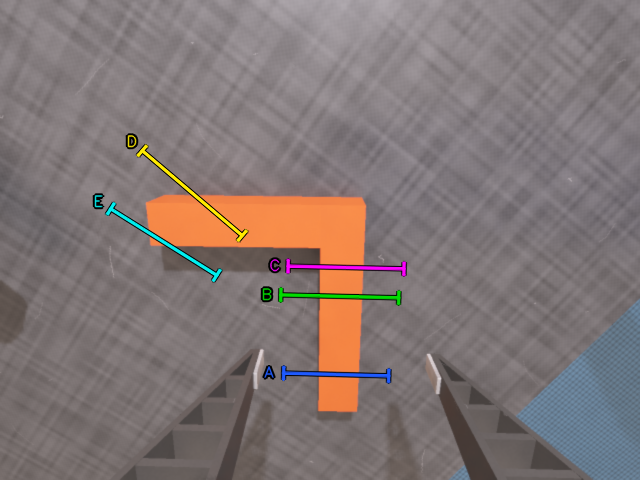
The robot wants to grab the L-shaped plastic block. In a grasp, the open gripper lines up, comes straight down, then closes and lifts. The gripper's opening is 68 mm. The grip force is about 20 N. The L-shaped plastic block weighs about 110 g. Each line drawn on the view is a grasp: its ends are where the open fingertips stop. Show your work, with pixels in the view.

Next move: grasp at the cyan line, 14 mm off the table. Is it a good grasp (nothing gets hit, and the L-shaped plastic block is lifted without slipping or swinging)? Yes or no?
Open fingertips: (110, 208) and (216, 275)
Way in: clear.
The fingers overlap it by 11 mm from their tips.
They only catch its edge, so the first finger pushes it aside.
Answer: No
